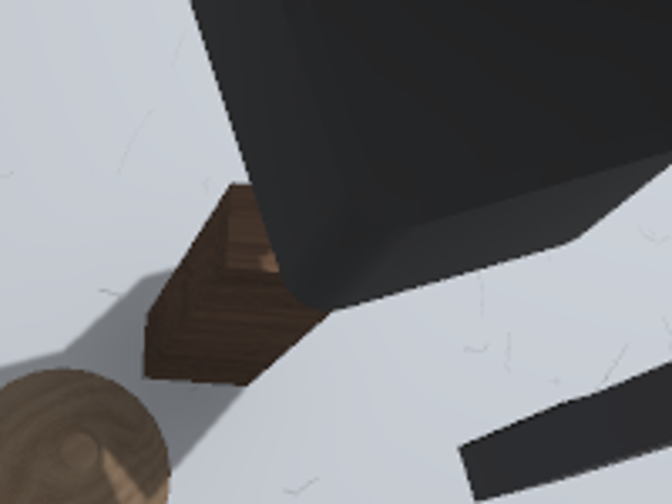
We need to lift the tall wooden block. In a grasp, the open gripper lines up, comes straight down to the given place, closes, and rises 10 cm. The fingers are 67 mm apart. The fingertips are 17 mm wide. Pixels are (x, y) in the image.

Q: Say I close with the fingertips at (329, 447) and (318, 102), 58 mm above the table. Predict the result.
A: It's held firmly, and lifts cleanly.
